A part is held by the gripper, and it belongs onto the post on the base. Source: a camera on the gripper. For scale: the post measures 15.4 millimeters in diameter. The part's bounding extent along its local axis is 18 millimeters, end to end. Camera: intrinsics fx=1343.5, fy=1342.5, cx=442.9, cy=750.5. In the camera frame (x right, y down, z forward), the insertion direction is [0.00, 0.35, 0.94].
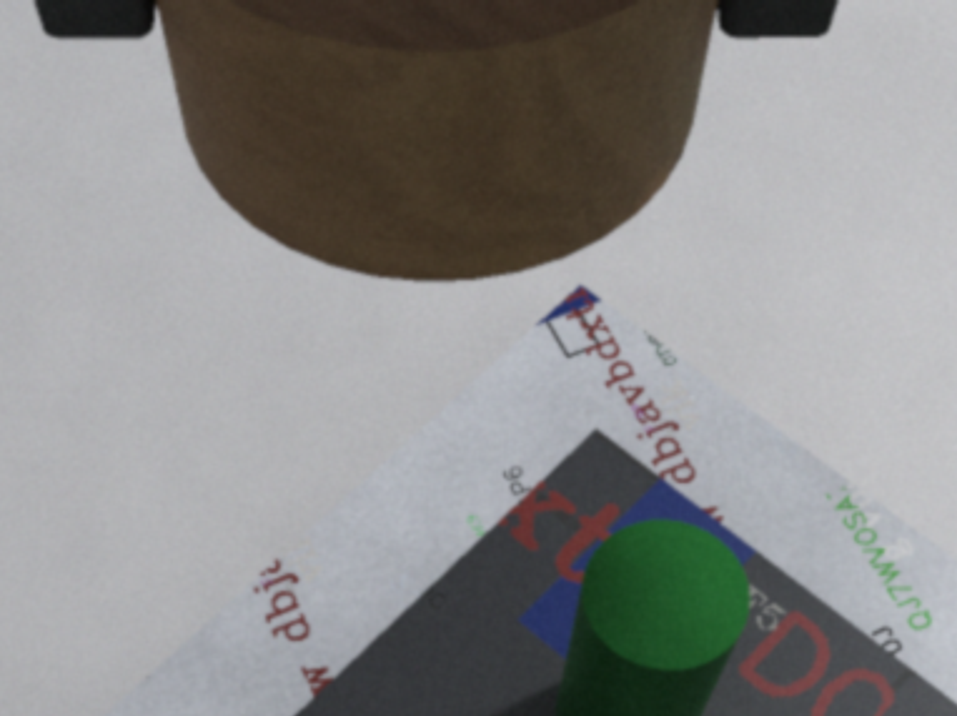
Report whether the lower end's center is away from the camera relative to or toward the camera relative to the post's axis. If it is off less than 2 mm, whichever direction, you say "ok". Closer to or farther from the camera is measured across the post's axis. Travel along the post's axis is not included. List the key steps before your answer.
Lower end at (437, 86), post at (665, 593)
Gap along the axis ≈ 32.8 mm
Pushed straight on, it lands at (438, 359)
Its miss has a component of 203.3 px away from the camera
Scale that way ≈ 9.06 px/mm
Offset = 203.3 / 9.06 = 22.4 mm
Answer: Away

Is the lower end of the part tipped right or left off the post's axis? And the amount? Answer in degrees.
Right, 1 deg

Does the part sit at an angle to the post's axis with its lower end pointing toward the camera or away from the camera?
Toward
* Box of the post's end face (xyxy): [581, 519, 750, 669]
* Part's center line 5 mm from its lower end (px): (437, 26)
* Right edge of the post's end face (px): (749, 604)
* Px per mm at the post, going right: 11.0
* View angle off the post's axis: 29 deg
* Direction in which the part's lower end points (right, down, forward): [0.00, 0.40, 0.92]
